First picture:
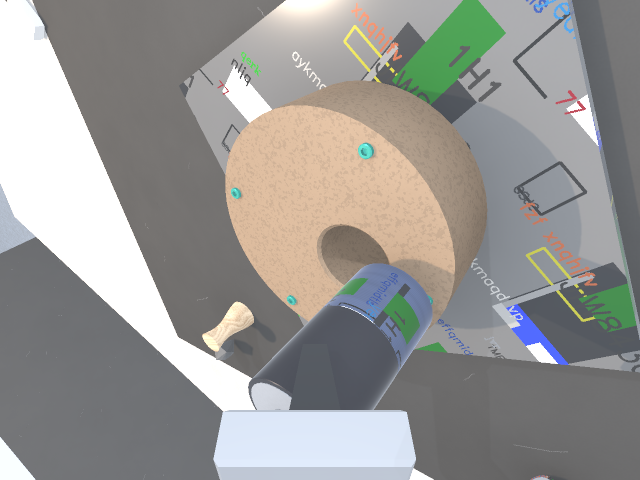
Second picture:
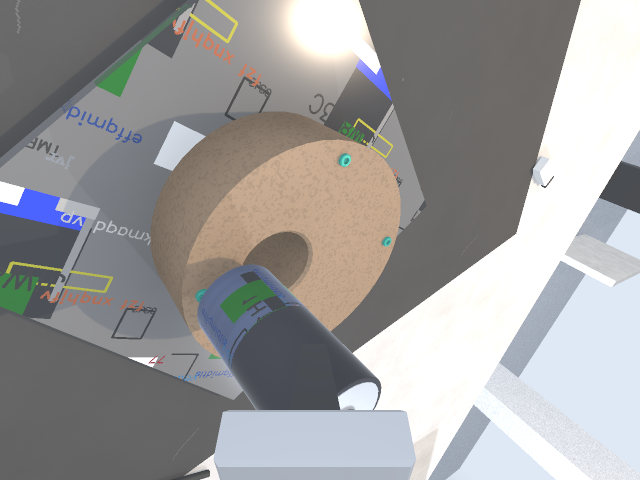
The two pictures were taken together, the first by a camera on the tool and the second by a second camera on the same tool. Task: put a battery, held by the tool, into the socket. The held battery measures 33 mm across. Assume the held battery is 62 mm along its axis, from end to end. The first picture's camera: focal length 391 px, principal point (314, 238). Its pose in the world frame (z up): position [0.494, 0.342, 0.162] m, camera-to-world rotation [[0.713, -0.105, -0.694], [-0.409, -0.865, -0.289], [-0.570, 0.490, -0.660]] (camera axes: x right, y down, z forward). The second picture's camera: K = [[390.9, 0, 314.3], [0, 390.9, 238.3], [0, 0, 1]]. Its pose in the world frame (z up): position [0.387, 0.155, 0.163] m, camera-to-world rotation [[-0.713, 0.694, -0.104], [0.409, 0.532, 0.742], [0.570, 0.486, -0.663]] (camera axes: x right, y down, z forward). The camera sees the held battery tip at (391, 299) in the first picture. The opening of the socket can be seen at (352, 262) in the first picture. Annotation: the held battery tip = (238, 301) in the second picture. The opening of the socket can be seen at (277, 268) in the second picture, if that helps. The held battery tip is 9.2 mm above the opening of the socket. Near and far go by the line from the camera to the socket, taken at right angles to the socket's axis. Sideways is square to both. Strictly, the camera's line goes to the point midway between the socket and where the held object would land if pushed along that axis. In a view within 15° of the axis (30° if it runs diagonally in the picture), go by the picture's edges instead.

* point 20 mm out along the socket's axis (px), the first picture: (326, 289)
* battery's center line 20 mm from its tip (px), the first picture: (364, 332)
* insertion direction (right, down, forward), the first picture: [0.57, -0.49, 0.66]
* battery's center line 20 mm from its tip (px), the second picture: (265, 333)
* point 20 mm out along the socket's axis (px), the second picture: (303, 295)
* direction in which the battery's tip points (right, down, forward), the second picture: [-0.60, -0.47, 0.65]
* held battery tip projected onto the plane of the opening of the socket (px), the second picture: (227, 287)
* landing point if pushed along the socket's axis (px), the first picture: (401, 285)

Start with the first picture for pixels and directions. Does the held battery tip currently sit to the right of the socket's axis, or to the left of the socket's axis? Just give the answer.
right

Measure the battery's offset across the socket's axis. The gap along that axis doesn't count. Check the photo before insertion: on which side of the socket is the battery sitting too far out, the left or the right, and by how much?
The right, 21 mm

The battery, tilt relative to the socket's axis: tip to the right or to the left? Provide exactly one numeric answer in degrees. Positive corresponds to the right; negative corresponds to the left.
+2

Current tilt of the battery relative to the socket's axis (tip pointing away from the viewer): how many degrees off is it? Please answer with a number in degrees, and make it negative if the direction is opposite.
-1
